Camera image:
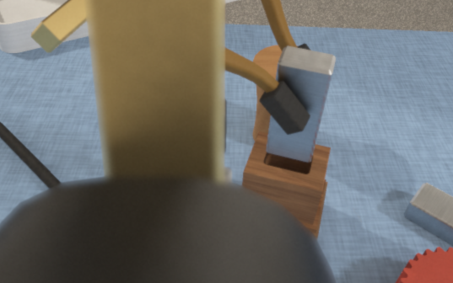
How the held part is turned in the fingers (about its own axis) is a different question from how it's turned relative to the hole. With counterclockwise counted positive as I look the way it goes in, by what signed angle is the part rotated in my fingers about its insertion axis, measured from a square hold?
10°
